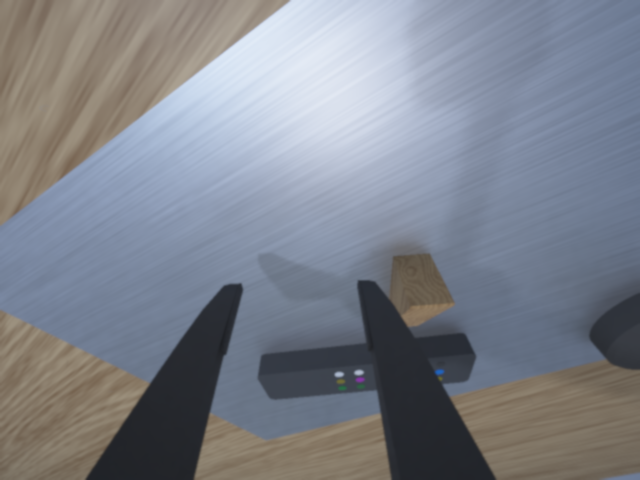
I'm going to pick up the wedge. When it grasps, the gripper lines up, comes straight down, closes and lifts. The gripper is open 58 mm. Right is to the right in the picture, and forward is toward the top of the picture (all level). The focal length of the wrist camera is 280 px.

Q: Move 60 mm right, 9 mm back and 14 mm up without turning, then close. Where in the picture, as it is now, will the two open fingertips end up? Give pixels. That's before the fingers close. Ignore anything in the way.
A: [363, 318] and [481, 315]

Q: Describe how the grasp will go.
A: The fingers miss it, and close on air.

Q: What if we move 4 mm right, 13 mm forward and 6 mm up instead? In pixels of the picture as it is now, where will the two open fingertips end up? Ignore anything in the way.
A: [243, 276] and [368, 273]

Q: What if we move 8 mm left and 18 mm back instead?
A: [233, 308] and [339, 305]

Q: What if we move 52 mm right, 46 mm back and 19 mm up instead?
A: [343, 367] and [447, 364]

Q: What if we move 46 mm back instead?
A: [255, 338] and [350, 336]

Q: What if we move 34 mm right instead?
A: [310, 285] and [423, 282]
